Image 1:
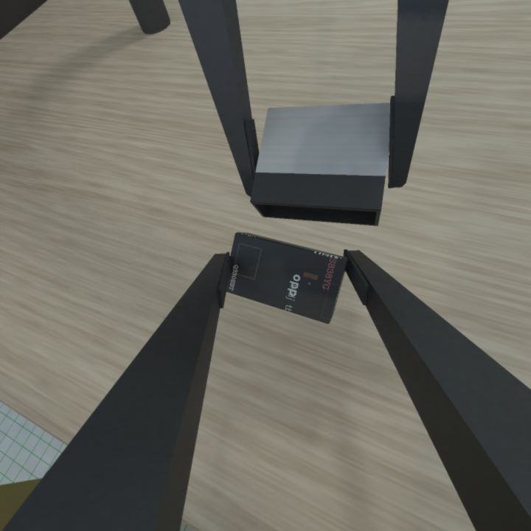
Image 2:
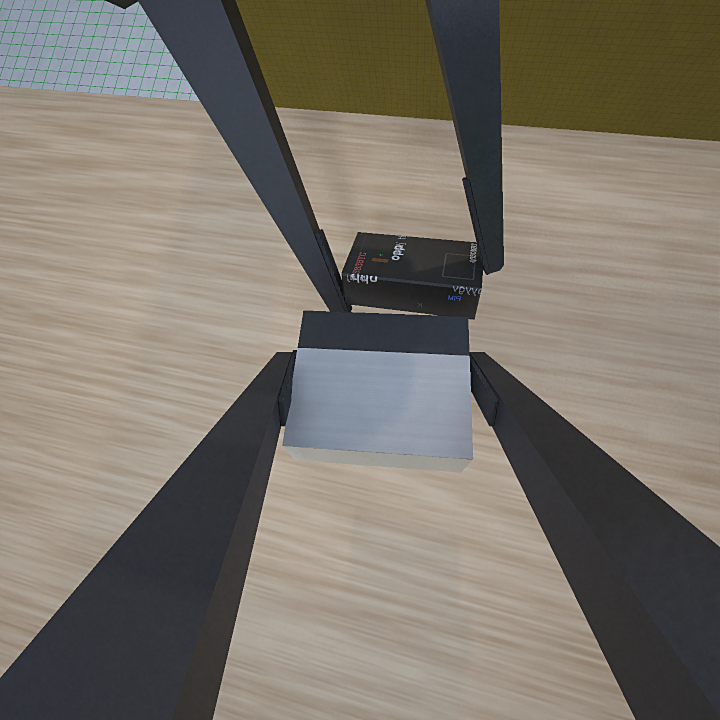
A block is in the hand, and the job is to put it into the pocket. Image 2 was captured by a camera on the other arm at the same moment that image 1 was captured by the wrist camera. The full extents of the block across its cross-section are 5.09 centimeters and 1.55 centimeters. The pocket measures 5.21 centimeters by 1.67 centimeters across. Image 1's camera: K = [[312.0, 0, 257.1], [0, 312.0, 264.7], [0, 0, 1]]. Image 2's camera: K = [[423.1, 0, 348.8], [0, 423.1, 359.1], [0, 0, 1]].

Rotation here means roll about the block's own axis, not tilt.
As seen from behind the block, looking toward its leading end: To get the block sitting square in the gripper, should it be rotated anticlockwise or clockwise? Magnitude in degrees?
clockwise, 18°

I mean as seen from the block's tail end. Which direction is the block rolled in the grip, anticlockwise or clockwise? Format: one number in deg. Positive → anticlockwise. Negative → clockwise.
+18
